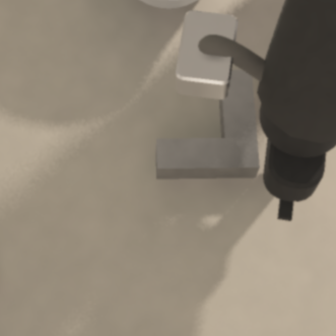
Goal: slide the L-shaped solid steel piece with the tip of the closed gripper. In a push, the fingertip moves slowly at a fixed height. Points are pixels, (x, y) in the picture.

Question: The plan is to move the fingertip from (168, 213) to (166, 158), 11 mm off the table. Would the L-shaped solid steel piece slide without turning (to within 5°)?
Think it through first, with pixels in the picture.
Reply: In the picture, it goes mostly up.
The center of mass is at (219, 136).
The push's line passes left of the center of mass.
Pushing up, left of the center of mass, turns it clockwise.
Answer: No.
